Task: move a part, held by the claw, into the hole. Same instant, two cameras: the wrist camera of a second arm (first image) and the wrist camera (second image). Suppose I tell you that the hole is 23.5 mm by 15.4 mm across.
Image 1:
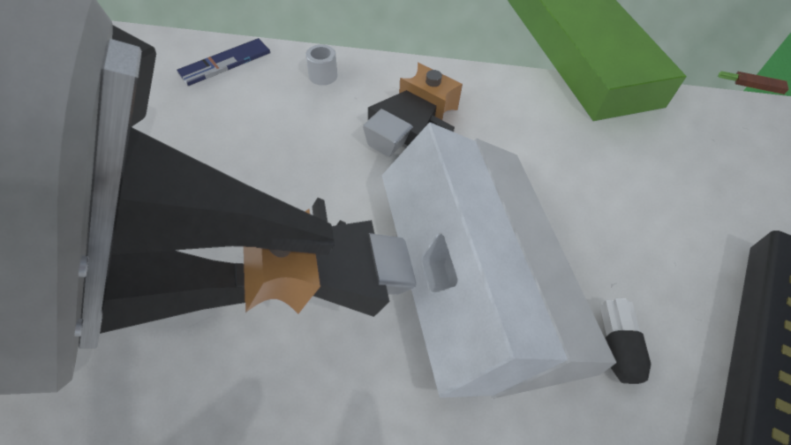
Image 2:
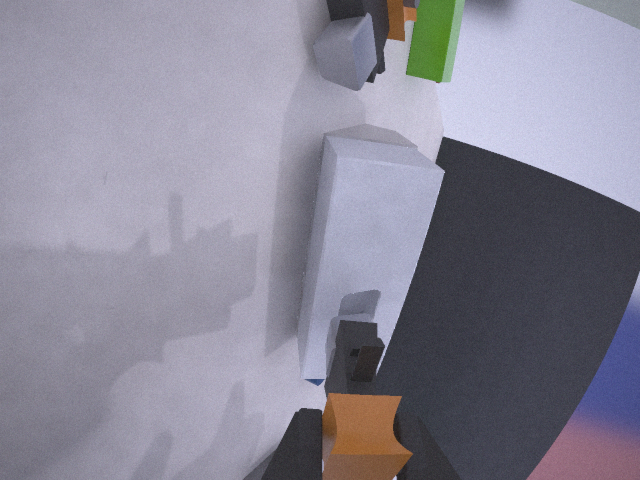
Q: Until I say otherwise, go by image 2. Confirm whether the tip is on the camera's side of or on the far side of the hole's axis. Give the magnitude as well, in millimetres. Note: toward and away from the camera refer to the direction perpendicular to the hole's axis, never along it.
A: 3 mm to the camera's side

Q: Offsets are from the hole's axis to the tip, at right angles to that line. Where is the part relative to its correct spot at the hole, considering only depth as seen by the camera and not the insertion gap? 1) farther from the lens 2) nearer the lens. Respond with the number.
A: 2

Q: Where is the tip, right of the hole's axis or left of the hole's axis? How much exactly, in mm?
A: 6 mm left

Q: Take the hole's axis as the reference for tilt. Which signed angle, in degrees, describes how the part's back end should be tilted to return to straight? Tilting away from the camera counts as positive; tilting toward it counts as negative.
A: +3°

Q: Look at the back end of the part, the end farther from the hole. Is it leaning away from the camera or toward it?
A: Toward it
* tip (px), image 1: (402, 269)
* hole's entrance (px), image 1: (437, 266)
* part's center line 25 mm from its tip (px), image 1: (344, 264)
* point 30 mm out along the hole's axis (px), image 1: (375, 255)
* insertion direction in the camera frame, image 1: [0.80, 0.18, 0.58]
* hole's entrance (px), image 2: (357, 312)
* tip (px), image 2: (346, 332)
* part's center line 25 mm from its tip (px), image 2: (350, 384)
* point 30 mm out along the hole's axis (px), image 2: (373, 367)
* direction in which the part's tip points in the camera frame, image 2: [0.00, -0.48, 0.88]
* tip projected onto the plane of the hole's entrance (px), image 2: (341, 310)
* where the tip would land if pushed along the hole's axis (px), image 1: (426, 273)

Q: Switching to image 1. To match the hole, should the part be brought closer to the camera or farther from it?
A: Closer

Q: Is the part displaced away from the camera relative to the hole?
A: Yes
